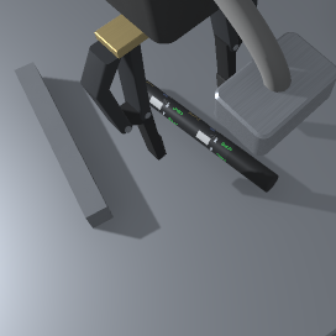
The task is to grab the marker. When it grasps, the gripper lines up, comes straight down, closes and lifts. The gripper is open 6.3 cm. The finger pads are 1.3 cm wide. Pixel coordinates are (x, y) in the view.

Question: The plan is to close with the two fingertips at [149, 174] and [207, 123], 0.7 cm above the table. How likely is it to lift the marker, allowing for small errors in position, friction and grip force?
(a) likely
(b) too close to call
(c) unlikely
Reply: b
